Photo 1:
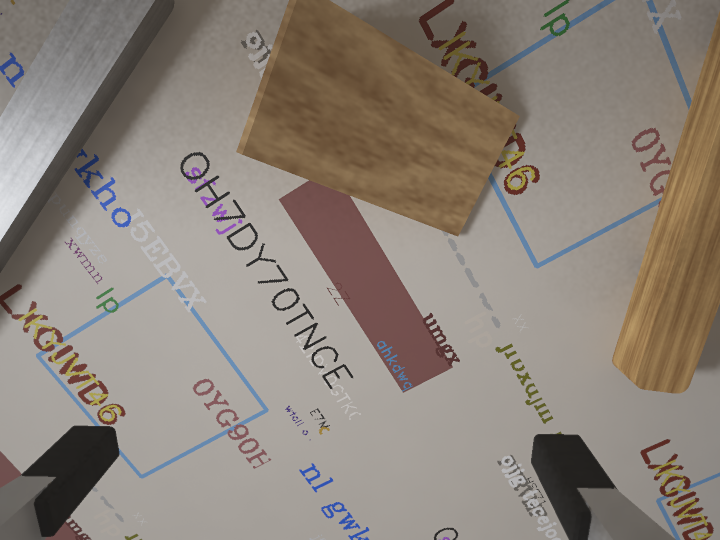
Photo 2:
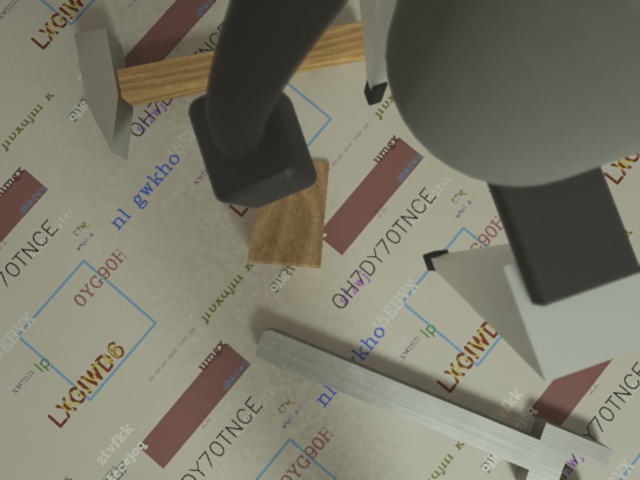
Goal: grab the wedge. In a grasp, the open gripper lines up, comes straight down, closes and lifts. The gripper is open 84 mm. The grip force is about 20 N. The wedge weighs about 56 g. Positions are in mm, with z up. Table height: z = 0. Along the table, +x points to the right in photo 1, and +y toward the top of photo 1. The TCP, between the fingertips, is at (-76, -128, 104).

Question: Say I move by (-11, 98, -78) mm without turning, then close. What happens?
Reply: It slips out as the fingers close.

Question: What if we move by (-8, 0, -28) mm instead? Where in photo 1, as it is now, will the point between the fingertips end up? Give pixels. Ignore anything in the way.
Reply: (303, 376)

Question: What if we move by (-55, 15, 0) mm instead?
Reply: (42, 376)
